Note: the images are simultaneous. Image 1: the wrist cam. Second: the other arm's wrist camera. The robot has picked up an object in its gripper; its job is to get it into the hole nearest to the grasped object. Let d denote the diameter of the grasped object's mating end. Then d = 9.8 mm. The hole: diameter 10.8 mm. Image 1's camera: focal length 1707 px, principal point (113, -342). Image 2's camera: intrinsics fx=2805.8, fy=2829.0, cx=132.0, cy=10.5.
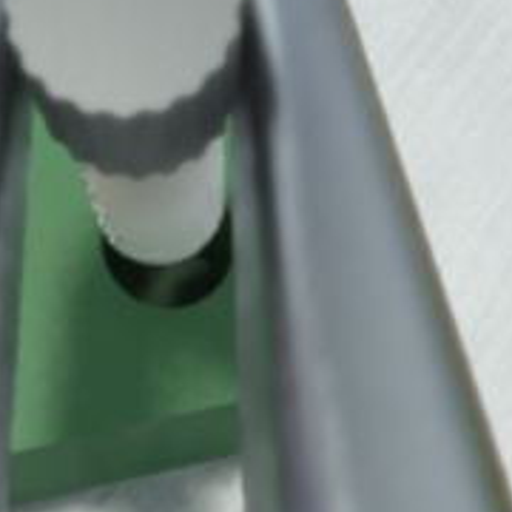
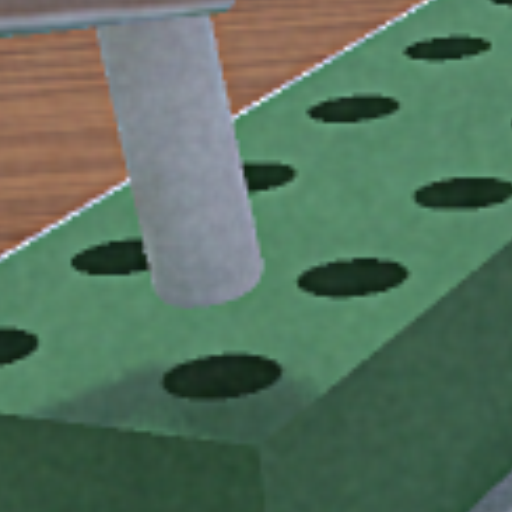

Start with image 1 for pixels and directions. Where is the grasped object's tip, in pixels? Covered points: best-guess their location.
(159, 199)

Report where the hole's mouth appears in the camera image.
(168, 238)

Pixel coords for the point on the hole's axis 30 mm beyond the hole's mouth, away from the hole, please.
(174, 102)

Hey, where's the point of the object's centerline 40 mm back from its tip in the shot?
(130, 42)

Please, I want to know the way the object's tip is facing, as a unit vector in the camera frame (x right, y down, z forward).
[0.06, 0.49, 0.87]

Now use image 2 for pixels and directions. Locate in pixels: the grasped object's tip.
(210, 286)

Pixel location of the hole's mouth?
(221, 376)

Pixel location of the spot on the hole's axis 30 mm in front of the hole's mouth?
(185, 47)

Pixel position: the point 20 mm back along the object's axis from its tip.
(163, 72)

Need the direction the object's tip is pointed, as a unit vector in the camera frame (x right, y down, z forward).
[0.21, 0.94, 0.27]

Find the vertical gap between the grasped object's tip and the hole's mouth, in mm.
8 mm

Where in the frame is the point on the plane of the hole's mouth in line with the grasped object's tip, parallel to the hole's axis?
(219, 372)

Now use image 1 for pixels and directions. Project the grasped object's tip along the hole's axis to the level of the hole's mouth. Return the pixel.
(158, 230)

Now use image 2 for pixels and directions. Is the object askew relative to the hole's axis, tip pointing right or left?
right

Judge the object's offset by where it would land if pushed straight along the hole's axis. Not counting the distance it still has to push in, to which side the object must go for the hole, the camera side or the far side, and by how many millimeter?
To the camera side, 1 mm.

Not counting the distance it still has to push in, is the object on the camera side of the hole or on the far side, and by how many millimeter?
On the far side, 1 mm.

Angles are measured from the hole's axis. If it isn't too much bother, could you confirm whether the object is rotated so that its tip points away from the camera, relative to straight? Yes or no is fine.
Yes

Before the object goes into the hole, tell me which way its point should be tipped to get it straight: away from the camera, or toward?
Toward

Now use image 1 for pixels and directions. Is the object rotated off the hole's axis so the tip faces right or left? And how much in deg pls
right, 2.5°

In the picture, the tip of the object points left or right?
right
